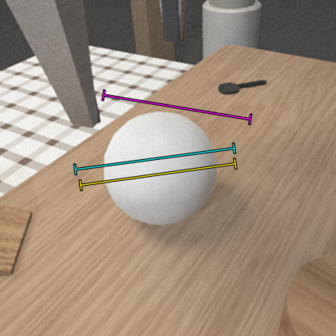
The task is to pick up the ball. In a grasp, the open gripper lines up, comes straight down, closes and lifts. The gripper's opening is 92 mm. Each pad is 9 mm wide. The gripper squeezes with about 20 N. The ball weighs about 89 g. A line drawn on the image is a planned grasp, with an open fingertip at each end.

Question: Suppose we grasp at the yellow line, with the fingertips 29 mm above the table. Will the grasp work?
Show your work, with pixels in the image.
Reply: Open fingertips: (80, 185) and (235, 163)
Way in: clear.
The fingers overlap it by 36 mm from their tips.
Width at the pads: 64 mm
Once gripped, the pads press on it head-on.
Weight: about 89 g
Center of mass: (160, 168), 2 mm horizontally from the middle of where it's gripped
The pads can hold that.
Answer: Yes
